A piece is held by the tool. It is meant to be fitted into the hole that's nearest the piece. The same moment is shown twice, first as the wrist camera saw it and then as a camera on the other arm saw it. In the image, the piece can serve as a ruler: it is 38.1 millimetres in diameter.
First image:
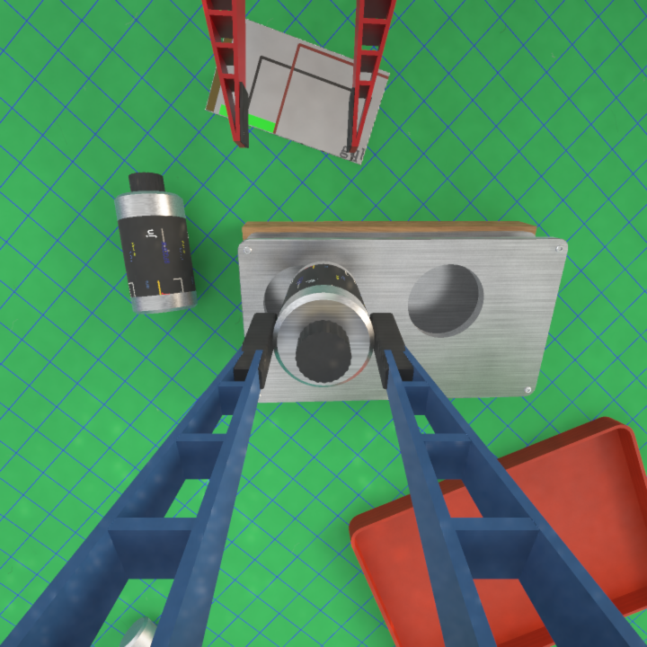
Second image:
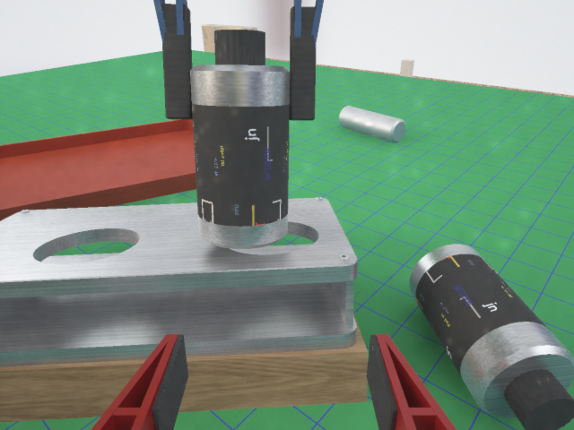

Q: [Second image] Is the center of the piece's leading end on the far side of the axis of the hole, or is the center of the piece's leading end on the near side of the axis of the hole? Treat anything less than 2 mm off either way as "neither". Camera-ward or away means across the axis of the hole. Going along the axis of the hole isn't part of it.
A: Near side
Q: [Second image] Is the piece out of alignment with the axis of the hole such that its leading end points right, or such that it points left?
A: Left
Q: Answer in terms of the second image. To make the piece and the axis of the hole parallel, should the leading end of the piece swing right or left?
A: Right
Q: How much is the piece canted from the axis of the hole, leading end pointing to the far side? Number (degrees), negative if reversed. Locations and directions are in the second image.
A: 1
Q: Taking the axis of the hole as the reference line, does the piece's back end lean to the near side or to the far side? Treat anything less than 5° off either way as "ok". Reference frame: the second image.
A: ok
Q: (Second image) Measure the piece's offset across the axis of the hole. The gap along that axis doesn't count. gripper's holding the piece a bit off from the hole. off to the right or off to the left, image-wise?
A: to the left
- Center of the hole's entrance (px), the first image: (302, 304)
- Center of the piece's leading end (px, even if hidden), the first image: (323, 295)
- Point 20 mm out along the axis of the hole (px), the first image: (302, 315)
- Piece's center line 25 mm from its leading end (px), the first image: (323, 308)
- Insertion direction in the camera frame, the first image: [-0.05, -0.35, 0.94]
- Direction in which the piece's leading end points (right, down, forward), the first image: [0.00, -0.33, 0.94]
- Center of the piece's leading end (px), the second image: (243, 234)
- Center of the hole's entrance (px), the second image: (270, 236)
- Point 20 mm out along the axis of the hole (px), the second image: (268, 193)
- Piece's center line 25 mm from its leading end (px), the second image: (242, 177)
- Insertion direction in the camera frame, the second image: [0.03, 0.95, 0.30]
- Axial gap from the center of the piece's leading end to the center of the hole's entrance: 4 mm
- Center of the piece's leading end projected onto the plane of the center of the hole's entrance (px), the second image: (244, 241)
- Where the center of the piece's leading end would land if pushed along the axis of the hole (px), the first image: (323, 293)
